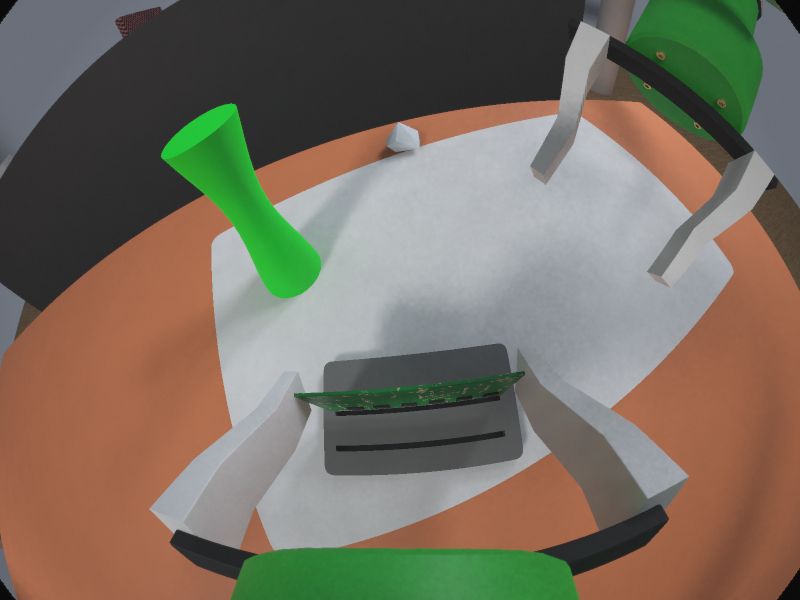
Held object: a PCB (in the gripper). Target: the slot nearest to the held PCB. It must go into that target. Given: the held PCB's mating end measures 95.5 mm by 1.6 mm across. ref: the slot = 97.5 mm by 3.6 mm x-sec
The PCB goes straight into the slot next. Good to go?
Yes. It's lined up and straight, so push it straight in.
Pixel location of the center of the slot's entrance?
[416, 407]
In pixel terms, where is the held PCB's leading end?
[415, 404]
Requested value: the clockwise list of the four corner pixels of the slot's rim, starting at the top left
[336, 410], [498, 394], [499, 400], [336, 416]
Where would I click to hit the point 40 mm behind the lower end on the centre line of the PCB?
[408, 392]
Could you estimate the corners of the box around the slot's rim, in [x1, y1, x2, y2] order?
[336, 394, 499, 416]
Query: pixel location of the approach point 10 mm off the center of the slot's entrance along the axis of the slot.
[415, 405]
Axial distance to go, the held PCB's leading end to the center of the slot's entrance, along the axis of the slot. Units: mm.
Hard to tell when looking along the axis: about 0 to 16 mm. A side view would help.
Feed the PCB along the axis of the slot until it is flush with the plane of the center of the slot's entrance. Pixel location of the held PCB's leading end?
[416, 406]
